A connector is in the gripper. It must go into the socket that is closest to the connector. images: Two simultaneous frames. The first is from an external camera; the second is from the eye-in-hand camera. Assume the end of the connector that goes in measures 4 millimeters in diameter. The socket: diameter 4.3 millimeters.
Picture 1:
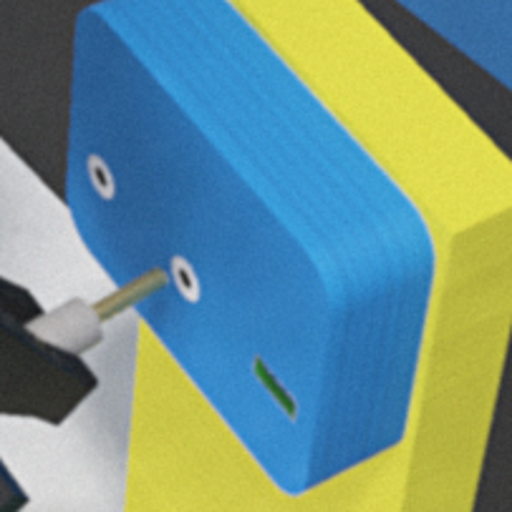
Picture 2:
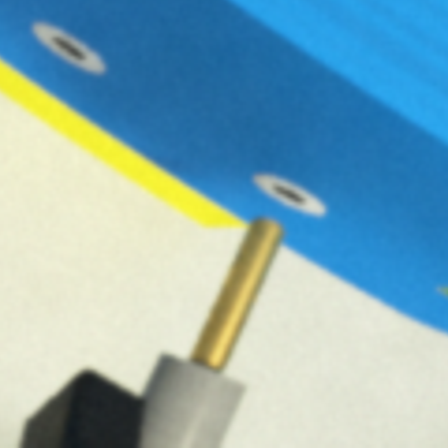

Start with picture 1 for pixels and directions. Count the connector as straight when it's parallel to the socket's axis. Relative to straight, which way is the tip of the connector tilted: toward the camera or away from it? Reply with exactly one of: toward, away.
away

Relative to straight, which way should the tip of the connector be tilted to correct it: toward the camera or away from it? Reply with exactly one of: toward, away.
toward

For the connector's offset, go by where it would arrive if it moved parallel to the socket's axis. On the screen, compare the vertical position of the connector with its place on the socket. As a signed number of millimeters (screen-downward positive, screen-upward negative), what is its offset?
-2 mm

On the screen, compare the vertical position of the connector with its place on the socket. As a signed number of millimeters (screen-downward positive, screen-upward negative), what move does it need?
+2 mm

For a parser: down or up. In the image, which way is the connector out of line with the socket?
up

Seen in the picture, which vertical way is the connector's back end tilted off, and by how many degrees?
Down, 5°

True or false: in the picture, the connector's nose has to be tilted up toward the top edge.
False

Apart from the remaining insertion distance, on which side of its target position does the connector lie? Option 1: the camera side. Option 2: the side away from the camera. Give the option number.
1

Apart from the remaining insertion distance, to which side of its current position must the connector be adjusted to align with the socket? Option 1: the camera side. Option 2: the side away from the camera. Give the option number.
2
